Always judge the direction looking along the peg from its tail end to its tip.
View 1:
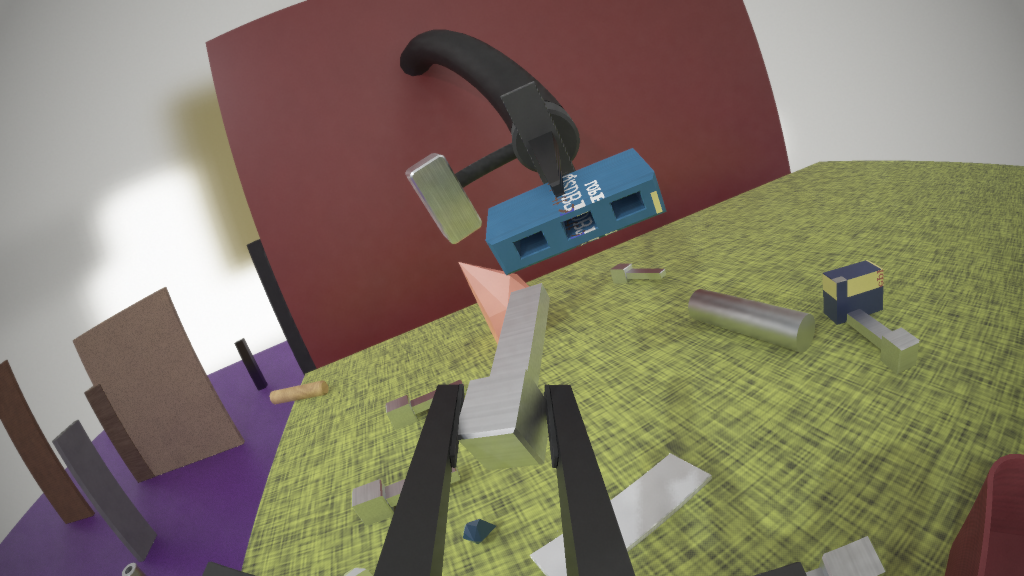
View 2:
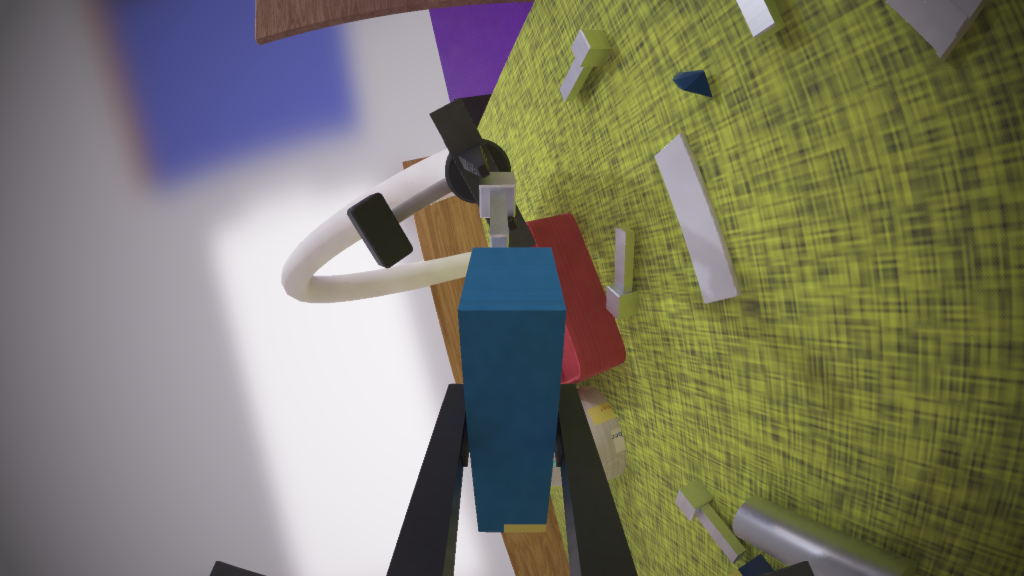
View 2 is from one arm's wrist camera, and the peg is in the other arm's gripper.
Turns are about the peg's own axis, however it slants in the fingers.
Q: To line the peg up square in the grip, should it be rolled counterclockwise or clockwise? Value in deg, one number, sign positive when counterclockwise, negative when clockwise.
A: -27
